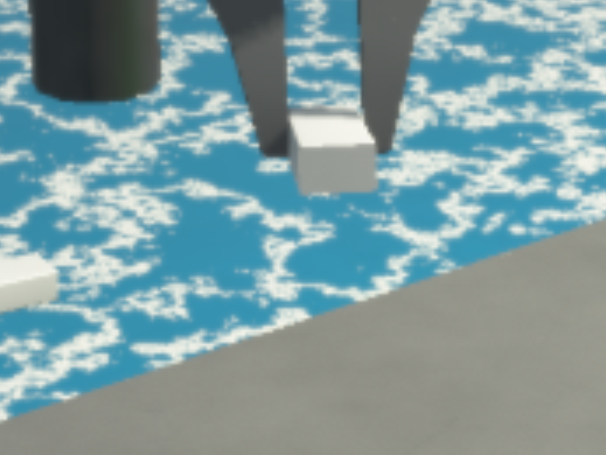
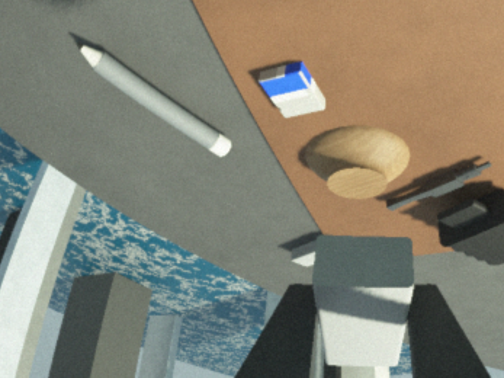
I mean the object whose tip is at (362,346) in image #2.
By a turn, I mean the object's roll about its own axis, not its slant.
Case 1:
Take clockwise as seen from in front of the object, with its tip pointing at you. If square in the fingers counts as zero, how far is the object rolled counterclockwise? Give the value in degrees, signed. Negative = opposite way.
+1

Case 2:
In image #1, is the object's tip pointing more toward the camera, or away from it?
toward

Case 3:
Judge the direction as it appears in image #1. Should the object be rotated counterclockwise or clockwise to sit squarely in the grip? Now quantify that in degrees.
1° clockwise
